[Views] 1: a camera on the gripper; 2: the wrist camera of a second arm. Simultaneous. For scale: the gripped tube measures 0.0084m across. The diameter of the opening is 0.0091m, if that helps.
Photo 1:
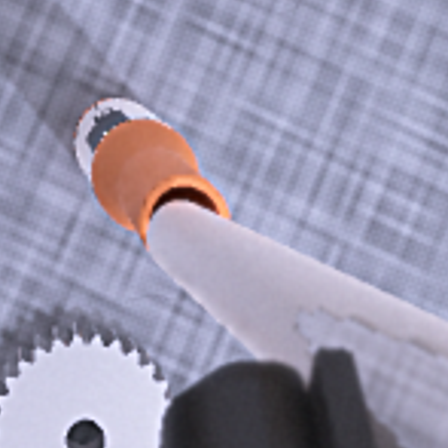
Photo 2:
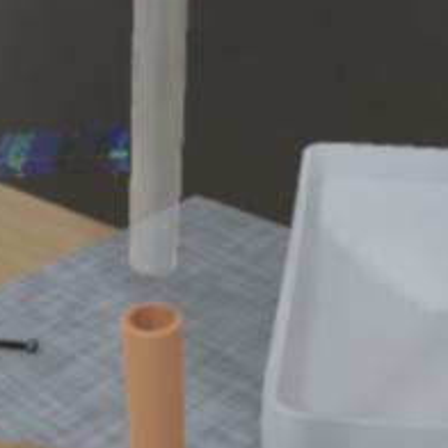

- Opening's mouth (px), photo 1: (185, 222)
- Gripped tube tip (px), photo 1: (181, 237)
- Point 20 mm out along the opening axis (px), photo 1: (209, 252)
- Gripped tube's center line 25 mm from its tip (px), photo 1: (216, 261)
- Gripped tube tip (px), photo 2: (153, 263)
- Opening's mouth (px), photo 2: (152, 317)
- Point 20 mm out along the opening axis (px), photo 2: (147, 224)
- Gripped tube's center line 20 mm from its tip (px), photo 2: (156, 164)
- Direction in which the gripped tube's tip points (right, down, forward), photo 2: [-0.01, 0.90, 0.44]
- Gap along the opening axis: 10.9 mm
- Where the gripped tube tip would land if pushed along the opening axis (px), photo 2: (155, 312)
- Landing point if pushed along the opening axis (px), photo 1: (169, 222)
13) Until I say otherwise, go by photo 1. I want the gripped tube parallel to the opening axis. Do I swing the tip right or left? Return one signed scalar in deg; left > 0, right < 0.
-0.4
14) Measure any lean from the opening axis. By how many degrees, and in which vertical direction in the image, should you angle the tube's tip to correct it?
4.4° up
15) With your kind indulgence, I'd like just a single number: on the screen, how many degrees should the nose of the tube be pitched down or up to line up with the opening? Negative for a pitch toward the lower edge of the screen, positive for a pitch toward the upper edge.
+4.4°
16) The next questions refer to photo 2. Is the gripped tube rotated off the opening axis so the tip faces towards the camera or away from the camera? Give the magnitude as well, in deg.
1.9° away
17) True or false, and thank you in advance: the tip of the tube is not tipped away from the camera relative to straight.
False
